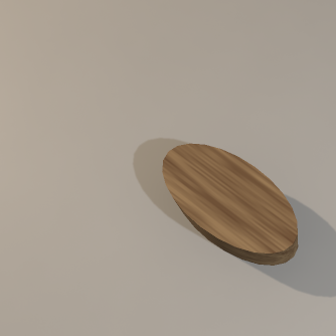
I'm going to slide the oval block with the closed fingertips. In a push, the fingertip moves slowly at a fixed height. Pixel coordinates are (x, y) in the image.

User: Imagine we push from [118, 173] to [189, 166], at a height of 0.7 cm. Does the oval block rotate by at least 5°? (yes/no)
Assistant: yes
